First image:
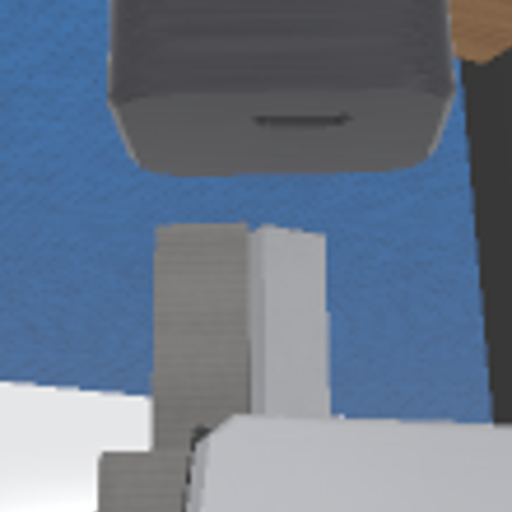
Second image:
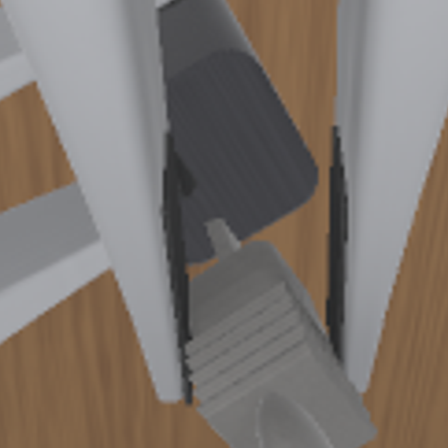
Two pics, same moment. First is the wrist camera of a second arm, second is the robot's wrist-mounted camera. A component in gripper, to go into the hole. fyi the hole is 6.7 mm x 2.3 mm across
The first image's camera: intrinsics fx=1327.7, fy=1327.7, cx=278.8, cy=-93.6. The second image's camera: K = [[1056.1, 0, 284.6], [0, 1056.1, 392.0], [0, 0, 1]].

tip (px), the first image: (203, 226)
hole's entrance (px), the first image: (301, 121)
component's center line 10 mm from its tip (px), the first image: (202, 382)
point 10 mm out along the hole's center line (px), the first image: (306, 269)
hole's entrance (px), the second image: (179, 174)
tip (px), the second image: (225, 236)
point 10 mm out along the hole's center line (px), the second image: (190, 211)
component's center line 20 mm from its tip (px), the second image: (257, 326)
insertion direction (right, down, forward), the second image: [-0.21, -0.59, 0.78]
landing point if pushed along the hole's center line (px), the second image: (216, 210)
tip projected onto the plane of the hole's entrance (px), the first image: (203, 129)

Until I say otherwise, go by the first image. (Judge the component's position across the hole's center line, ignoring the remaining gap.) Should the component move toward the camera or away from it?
toward

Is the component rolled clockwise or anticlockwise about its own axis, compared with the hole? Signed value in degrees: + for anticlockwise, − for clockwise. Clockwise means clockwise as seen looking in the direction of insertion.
3

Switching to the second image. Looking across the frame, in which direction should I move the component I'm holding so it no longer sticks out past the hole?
To the left.

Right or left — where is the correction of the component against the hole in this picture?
Left
